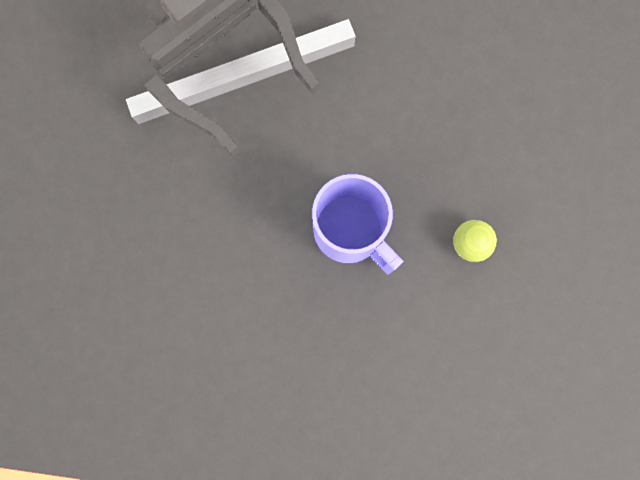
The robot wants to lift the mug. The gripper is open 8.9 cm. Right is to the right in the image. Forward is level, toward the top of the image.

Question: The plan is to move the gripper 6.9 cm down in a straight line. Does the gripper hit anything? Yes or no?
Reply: Yes
